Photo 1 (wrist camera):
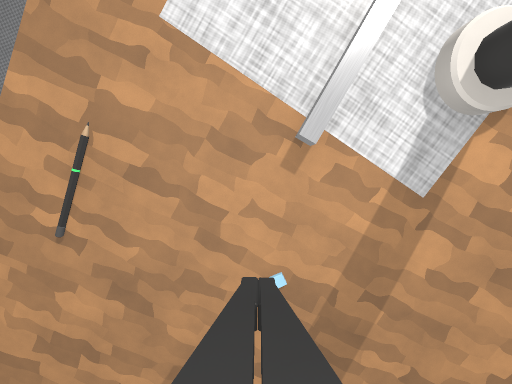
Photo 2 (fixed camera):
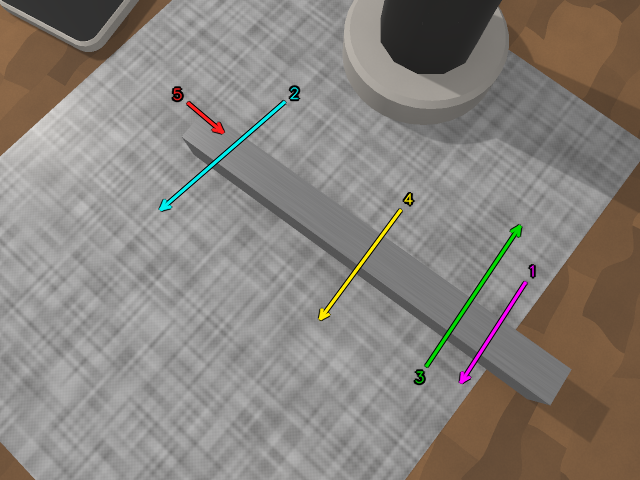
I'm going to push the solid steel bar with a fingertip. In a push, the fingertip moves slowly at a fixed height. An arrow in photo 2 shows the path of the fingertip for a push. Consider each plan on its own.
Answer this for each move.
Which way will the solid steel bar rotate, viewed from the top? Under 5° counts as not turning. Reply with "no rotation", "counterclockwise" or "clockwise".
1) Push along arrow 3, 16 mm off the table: counterclockwise
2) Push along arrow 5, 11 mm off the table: no rotation
